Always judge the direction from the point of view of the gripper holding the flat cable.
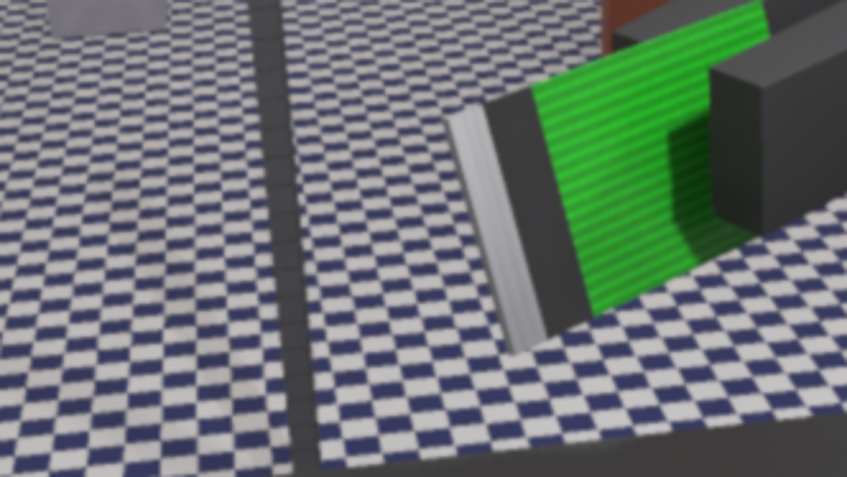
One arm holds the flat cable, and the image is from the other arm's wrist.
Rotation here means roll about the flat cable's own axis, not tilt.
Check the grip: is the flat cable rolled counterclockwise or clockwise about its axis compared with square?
clockwise
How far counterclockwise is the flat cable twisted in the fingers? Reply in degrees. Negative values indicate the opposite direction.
-21
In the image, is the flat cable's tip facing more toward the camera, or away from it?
toward
